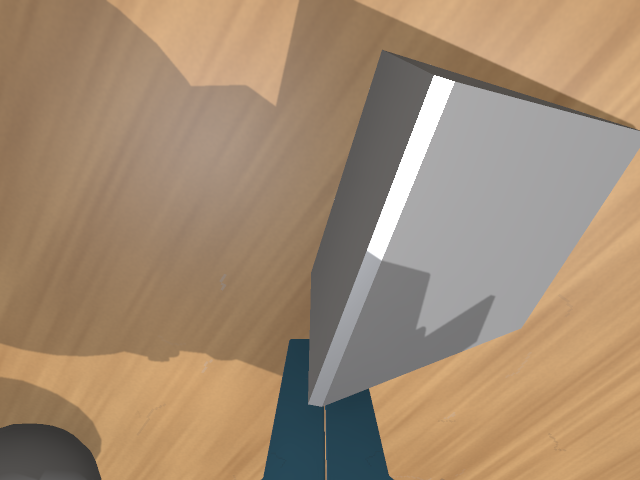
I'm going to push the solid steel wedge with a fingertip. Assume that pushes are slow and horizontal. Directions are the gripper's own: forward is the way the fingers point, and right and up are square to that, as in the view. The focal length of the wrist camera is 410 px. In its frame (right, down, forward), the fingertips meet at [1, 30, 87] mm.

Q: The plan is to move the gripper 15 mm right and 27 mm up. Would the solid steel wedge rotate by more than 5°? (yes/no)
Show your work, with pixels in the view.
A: The push goes from [324, 381] to [405, 273].
In the view, it goes mostly up.
The center of mass is at [444, 225].
The push's line passes through the center of mass.
Pushing up, through the center of mass, slides it with almost no turn.
Answer: no
